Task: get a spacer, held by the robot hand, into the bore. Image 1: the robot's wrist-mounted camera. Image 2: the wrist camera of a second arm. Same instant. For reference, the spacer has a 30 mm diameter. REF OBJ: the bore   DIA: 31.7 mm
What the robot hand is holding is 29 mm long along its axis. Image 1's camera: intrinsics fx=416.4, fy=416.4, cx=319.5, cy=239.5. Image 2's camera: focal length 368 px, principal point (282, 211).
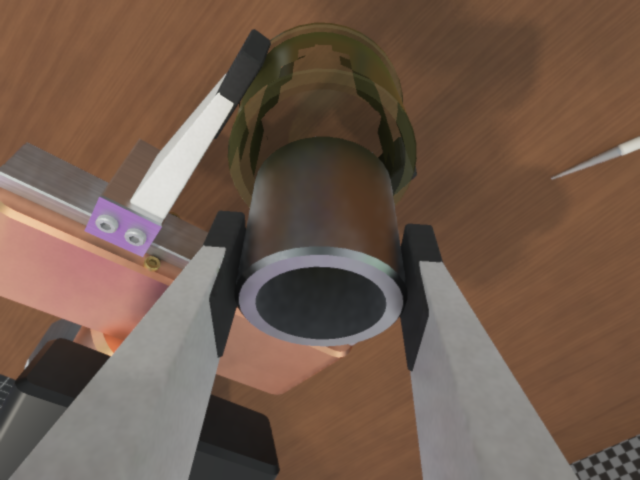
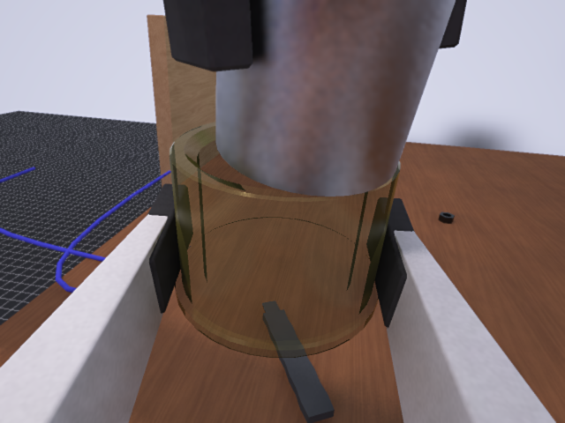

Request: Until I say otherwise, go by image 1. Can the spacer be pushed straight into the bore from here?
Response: Not yet. Swing the spacer's rear end 8 degrees toward the viewer, pivoting on its leading end. Move the spacer 5.8 mm toward the viewer. Then slide it straight in.

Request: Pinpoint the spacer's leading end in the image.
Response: (323, 194)

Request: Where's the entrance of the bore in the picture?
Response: (322, 166)

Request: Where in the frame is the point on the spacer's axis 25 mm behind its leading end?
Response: (321, 287)

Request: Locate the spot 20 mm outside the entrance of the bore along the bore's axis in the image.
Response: (323, 222)

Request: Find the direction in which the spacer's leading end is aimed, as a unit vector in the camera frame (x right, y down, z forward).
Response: [0.02, -0.74, 0.67]

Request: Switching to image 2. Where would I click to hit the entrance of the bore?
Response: (285, 146)

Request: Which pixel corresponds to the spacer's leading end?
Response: (306, 144)

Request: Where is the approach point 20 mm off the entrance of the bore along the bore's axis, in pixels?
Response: (293, 23)

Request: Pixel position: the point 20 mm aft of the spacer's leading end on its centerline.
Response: (330, 10)

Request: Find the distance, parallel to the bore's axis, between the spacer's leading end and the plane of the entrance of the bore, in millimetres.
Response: 2.3 mm

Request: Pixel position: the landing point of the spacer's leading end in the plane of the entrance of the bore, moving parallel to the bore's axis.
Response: (305, 157)

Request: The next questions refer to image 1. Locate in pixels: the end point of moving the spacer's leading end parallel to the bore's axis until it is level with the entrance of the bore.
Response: (322, 188)

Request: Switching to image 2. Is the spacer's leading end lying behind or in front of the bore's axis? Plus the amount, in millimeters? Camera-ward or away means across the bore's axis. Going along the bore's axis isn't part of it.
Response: In front, 4.5 mm

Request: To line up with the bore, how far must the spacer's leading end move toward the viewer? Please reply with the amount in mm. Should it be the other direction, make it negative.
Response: -4.5
